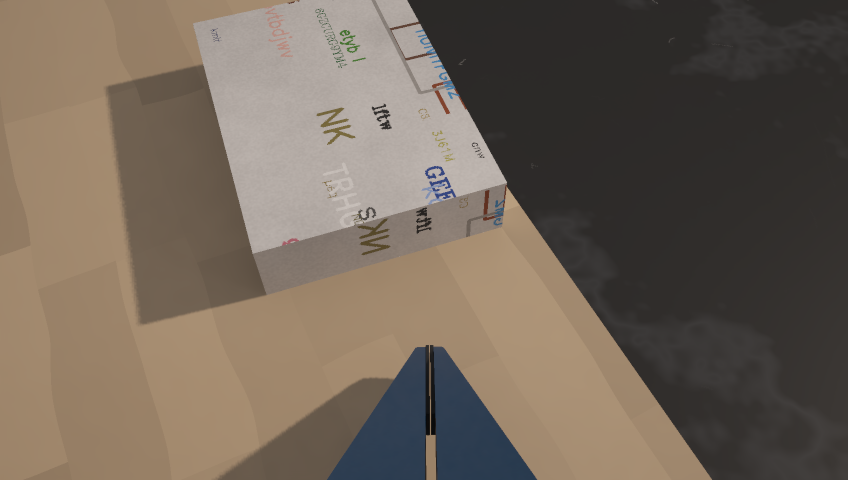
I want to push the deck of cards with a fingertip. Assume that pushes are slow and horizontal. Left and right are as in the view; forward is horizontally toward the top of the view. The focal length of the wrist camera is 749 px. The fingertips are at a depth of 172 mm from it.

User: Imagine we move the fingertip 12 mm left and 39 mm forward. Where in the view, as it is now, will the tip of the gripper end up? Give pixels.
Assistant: [383, 219]

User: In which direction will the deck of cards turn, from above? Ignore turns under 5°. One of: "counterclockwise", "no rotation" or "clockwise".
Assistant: no rotation

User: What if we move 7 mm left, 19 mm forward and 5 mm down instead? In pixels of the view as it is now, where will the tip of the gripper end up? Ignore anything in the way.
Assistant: [403, 294]

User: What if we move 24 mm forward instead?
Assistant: [429, 268]
